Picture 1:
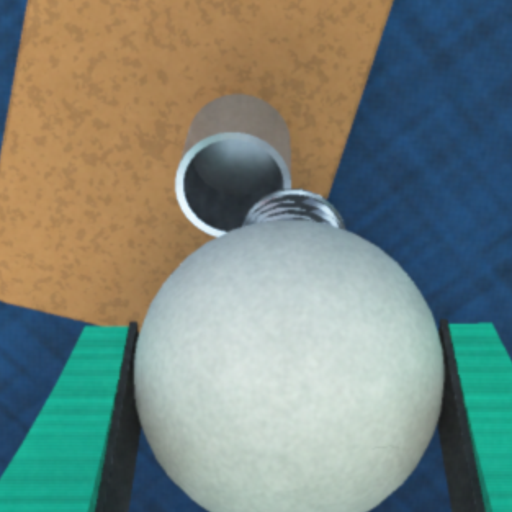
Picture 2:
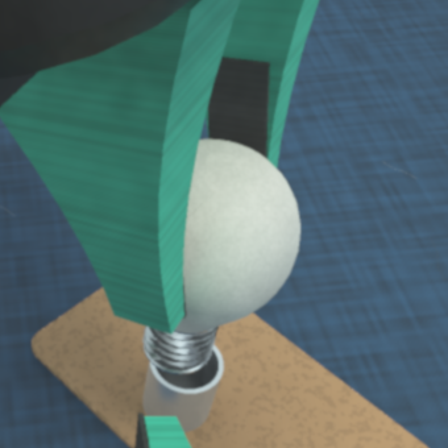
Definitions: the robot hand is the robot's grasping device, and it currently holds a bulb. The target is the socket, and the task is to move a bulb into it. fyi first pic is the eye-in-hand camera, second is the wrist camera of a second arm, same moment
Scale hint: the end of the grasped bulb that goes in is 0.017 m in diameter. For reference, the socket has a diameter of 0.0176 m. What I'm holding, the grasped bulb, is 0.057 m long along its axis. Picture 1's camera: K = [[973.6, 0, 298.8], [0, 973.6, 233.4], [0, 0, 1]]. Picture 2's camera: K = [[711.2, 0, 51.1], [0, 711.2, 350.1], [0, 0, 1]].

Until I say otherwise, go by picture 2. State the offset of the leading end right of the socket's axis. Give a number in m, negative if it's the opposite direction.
-0.0034
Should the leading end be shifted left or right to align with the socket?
Right
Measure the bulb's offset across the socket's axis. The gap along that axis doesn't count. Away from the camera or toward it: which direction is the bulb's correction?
Away from the camera.
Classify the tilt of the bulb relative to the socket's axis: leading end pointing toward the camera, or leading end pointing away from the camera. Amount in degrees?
1° toward
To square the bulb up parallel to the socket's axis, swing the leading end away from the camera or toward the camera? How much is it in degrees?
1° away
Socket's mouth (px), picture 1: (233, 187)
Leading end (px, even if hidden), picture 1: (293, 235)
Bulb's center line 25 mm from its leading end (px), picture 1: (291, 315)
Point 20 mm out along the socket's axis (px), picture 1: (227, 236)
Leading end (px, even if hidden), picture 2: (176, 347)
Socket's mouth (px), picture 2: (186, 362)
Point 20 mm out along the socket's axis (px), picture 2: (197, 317)
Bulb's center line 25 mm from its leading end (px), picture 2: (192, 280)
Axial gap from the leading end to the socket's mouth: 0.0188 m
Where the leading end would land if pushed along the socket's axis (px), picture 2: (167, 388)
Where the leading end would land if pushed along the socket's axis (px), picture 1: (293, 189)
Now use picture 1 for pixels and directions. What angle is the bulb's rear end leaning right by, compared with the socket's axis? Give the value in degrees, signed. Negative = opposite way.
-1
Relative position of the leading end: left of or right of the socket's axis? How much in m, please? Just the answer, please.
0.0103 m right
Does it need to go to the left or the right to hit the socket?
left
